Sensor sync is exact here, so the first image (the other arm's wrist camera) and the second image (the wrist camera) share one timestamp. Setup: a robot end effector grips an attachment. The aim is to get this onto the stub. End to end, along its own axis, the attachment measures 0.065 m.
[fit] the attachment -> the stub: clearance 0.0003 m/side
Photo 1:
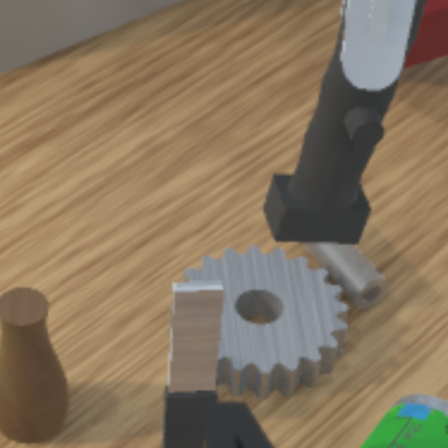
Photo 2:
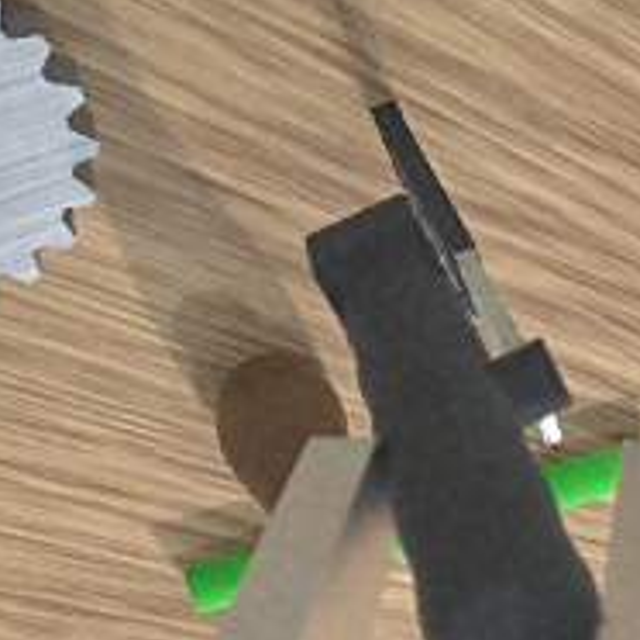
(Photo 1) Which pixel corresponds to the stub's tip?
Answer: (198,283)

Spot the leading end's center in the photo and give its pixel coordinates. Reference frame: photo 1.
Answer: (310,226)

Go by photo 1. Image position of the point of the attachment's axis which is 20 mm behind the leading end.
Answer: (337,147)

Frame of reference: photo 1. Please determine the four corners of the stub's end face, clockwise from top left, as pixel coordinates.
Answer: (176,282), (220,280), (221,284), (177,287)

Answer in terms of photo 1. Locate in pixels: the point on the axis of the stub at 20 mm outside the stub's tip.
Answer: (204,208)

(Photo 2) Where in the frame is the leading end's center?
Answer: (398,295)

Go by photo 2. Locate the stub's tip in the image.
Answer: (545,411)

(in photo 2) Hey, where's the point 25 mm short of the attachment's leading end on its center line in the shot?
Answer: (434,398)

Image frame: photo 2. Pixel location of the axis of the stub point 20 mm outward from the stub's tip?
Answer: (601,512)

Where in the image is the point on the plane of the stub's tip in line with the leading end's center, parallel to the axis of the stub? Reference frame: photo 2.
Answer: (387,273)

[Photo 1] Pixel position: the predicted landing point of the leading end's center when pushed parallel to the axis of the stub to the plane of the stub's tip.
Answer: (307,244)

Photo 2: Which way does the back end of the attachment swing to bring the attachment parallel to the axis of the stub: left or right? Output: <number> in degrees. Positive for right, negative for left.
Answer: 1

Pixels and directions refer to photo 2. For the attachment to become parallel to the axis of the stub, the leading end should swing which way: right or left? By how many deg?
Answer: 1° left

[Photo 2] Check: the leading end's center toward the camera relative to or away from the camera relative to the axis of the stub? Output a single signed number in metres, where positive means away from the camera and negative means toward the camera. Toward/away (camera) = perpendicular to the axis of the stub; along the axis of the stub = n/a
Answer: -0.0248

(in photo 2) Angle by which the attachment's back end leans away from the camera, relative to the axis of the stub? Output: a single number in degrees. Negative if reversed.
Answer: -9

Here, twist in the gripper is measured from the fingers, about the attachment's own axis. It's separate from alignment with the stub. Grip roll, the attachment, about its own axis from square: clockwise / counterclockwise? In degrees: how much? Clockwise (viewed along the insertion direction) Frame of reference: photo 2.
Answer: 20° counterclockwise

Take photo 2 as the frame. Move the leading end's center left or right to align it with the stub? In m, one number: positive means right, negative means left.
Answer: 0.0085

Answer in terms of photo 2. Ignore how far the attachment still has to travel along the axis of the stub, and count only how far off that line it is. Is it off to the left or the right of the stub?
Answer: left

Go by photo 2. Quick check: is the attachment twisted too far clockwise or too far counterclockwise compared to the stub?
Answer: counterclockwise
